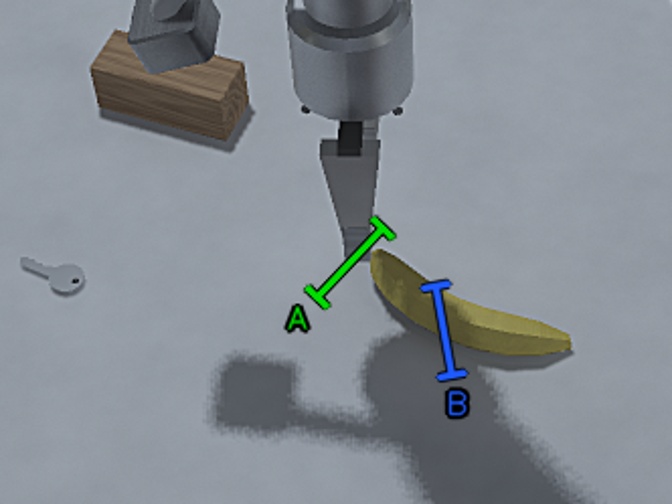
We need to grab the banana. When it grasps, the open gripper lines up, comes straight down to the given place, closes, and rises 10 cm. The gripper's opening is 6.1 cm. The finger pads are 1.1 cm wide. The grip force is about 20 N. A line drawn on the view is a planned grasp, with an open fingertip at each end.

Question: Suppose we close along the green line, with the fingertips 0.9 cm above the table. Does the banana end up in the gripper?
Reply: No.
